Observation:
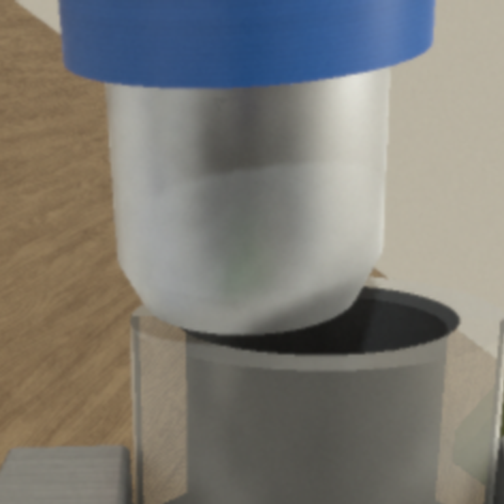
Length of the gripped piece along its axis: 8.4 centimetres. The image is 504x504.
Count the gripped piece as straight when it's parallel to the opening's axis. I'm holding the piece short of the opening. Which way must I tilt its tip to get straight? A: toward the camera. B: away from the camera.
A
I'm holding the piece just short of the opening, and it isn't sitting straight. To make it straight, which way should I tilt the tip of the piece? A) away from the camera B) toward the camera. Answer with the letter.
B
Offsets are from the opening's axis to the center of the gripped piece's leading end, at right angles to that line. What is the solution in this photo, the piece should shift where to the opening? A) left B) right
B
